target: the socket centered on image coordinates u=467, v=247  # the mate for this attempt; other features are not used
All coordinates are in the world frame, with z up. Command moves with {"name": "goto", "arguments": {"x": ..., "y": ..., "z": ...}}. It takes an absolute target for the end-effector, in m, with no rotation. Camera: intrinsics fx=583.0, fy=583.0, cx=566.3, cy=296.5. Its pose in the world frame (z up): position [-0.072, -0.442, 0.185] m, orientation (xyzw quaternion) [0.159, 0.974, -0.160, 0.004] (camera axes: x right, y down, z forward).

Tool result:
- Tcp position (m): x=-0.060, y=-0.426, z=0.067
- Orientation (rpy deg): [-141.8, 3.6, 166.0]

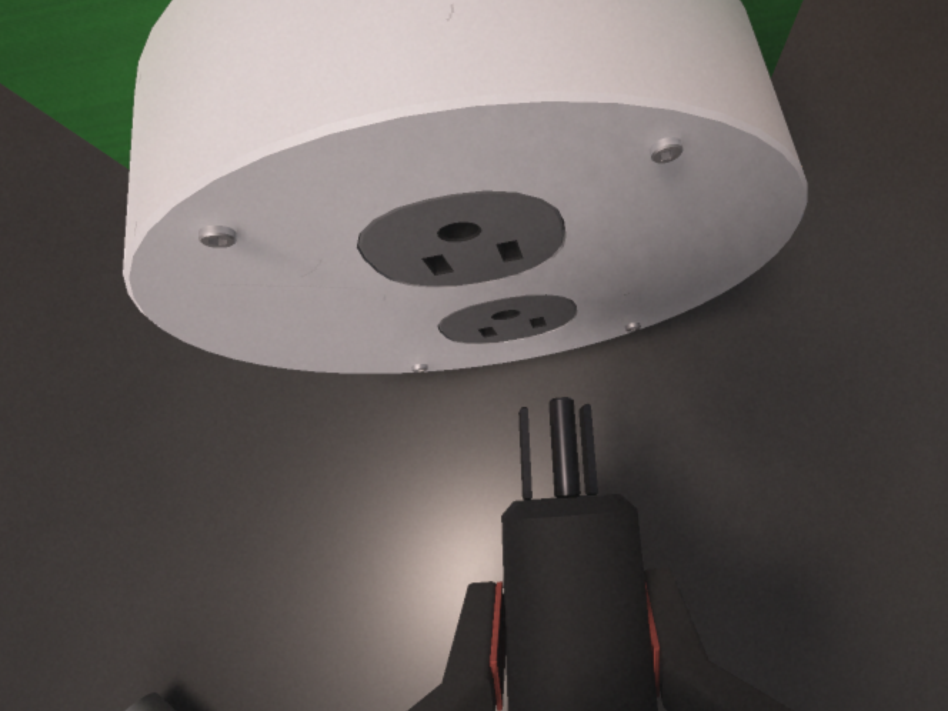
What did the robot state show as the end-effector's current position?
x=-0.060, y=-0.426, z=0.067
